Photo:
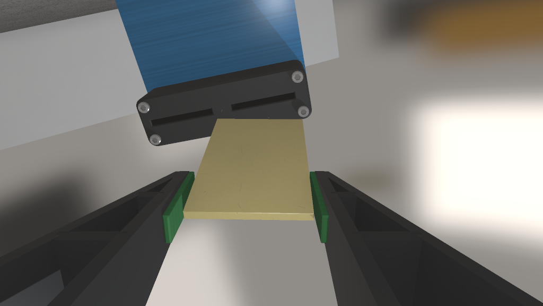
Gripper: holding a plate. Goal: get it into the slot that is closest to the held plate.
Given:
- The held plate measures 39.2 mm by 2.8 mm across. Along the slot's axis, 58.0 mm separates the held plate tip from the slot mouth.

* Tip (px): (259, 121)
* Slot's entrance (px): (262, 101)
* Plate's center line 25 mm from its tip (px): (256, 148)
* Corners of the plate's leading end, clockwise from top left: (217, 118), (302, 119), (302, 124), (217, 124)
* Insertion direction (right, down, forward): [0.01, -0.41, 0.91]
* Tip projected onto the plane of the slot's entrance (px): (263, 90)
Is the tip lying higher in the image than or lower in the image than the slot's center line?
Higher
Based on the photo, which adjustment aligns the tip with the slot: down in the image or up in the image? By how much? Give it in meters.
0.0068 m down
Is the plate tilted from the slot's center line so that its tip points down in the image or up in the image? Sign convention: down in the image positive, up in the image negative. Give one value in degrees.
-7
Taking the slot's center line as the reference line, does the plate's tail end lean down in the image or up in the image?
Down
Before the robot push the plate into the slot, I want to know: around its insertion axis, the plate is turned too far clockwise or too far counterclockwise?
Too far clockwise
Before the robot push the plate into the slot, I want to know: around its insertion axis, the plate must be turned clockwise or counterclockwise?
Counterclockwise
